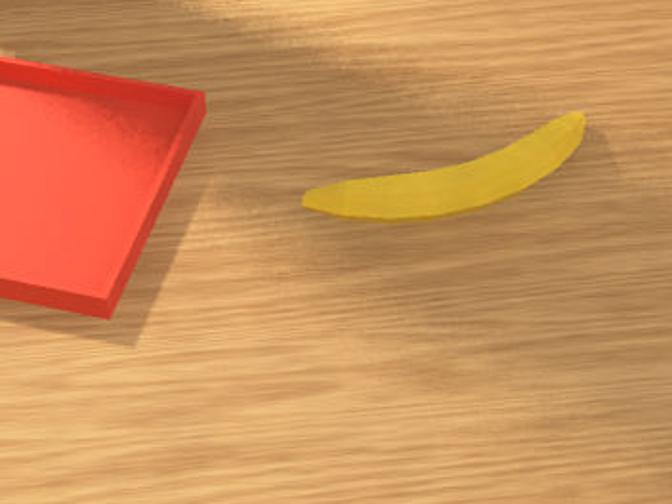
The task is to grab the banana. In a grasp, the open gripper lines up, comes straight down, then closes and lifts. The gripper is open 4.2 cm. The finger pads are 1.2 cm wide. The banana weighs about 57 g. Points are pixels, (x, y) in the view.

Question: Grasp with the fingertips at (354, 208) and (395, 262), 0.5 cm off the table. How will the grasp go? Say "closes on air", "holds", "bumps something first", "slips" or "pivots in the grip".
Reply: bumps something first
